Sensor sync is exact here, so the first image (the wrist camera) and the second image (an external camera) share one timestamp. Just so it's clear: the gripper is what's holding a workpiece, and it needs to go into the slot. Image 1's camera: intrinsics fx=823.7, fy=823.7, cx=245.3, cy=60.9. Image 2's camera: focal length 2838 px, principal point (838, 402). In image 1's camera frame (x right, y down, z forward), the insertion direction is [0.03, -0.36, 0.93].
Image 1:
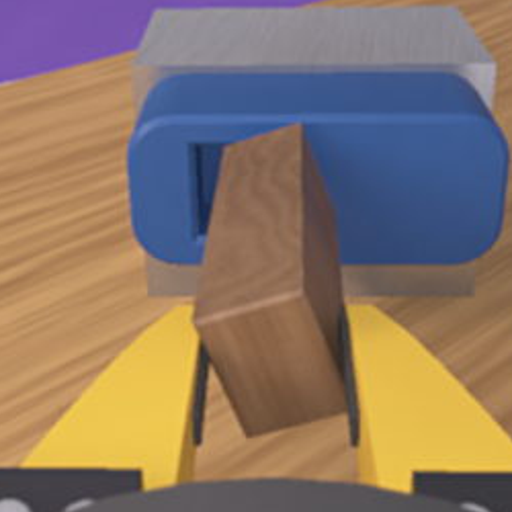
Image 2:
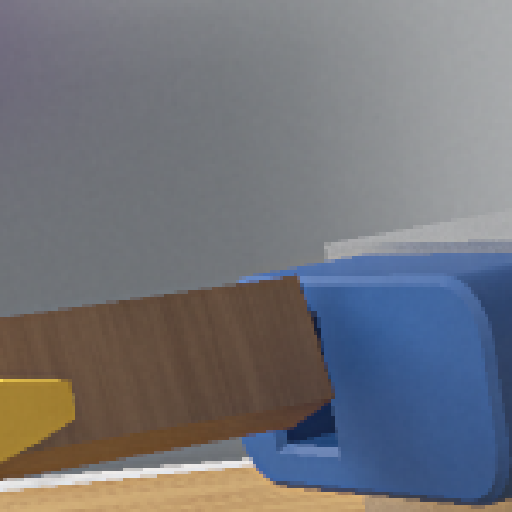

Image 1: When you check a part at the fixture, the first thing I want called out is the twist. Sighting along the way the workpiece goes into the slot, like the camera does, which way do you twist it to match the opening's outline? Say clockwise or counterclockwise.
clockwise

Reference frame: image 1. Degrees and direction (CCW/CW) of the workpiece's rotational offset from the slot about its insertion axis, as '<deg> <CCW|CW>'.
20 CCW

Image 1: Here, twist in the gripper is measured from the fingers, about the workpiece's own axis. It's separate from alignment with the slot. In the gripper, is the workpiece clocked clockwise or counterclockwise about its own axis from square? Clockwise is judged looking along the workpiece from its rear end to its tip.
Counterclockwise

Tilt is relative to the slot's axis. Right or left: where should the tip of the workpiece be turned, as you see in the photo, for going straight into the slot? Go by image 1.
left

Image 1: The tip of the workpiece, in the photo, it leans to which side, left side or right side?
right

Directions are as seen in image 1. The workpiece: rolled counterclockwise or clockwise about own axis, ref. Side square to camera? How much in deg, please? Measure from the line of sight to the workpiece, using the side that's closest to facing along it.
22° counterclockwise

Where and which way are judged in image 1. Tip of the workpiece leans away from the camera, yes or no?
Yes

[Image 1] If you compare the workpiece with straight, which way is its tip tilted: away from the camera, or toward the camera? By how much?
Away from the camera, 2 degrees

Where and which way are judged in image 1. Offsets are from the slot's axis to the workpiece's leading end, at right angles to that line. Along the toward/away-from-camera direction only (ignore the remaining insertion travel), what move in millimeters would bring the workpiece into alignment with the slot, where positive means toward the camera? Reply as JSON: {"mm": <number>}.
{"mm": -7}

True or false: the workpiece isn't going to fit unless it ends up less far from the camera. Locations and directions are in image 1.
False

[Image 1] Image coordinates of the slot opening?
(236, 194)

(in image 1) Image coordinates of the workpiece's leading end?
(280, 178)

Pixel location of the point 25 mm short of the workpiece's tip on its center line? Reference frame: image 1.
(278, 239)

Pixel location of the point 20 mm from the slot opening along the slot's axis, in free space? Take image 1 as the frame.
(232, 245)

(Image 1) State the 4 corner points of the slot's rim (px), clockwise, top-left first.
(194, 148), (276, 147), (276, 239), (198, 239)

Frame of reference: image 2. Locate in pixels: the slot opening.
(297, 383)

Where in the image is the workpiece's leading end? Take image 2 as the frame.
(297, 351)

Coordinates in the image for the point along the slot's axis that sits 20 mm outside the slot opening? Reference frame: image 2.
(196, 405)

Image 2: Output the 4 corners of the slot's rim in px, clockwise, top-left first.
(260, 318), (314, 319), (334, 449), (280, 445)

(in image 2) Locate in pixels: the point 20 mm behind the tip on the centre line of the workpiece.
(192, 369)

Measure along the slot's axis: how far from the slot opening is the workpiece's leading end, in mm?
5 mm

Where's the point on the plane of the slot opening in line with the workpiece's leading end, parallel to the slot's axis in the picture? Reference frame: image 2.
(321, 346)

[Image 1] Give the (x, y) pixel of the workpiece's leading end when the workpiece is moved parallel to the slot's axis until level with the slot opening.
(280, 167)

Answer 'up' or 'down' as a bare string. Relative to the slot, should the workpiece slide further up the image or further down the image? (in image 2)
down

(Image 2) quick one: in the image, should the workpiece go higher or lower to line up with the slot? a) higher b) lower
b
